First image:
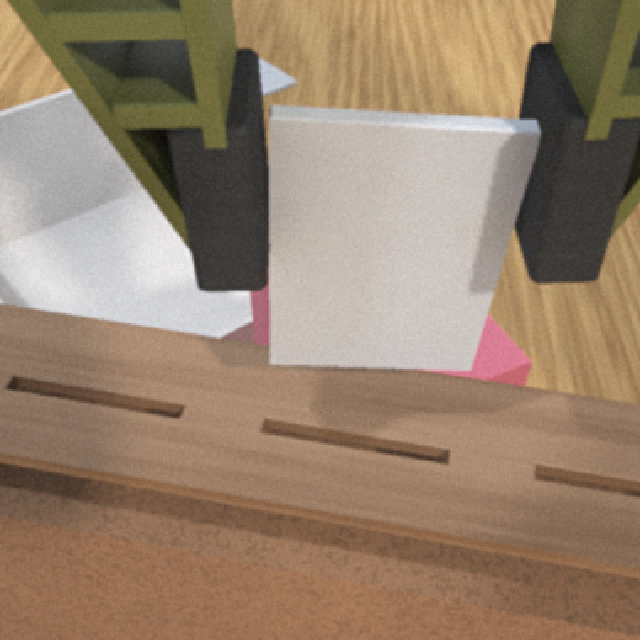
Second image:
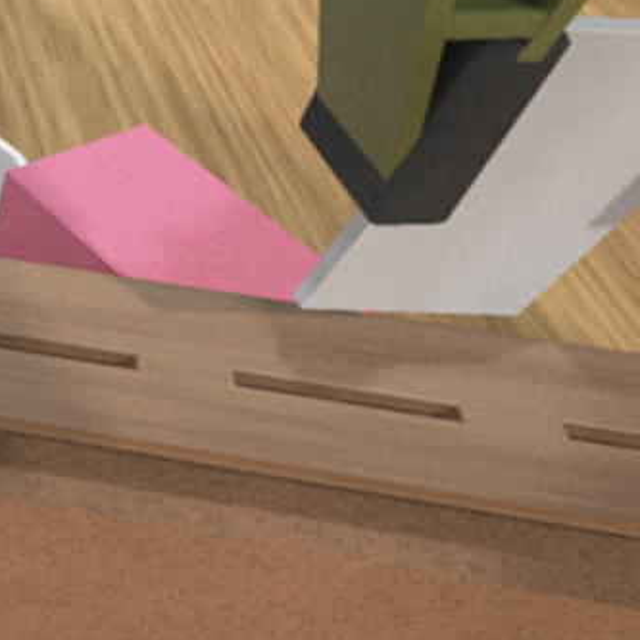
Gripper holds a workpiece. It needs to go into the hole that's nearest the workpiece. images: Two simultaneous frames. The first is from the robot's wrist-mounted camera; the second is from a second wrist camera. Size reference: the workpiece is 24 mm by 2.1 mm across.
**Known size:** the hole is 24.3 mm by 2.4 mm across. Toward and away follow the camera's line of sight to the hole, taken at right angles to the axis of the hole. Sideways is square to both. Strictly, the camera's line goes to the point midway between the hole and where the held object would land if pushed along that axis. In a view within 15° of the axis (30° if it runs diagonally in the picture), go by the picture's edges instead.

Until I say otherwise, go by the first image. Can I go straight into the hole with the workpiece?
No. Tilt the workpiece's upper end 3° left and 2° away from the camera, pivoting on its leading end. Twist it 13° clockwise, as seen from its upper end. Move the workpiece 0.1 cm left and 0.3 cm towards the camera. Then guide it straight in.
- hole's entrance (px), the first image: [354, 439]
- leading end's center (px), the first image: [370, 362]
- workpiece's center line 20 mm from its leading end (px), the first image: [390, 228]
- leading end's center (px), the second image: [404, 305]
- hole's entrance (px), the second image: [346, 394]
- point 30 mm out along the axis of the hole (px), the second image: [522, 177]
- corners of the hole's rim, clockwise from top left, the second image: [233, 368], [458, 404], [464, 421], [236, 384]
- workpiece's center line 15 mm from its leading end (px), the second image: [507, 196]
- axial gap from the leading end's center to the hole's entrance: 1.1 cm
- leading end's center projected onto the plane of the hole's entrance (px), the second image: [349, 374]
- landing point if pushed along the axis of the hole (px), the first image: [366, 422]
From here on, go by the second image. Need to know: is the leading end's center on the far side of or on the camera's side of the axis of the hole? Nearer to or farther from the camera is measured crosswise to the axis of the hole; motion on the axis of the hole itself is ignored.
far side
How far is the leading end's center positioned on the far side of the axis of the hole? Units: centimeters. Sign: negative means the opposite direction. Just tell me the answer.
0.3
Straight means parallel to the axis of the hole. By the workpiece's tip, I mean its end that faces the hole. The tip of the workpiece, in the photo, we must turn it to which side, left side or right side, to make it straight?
right
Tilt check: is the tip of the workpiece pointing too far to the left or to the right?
left
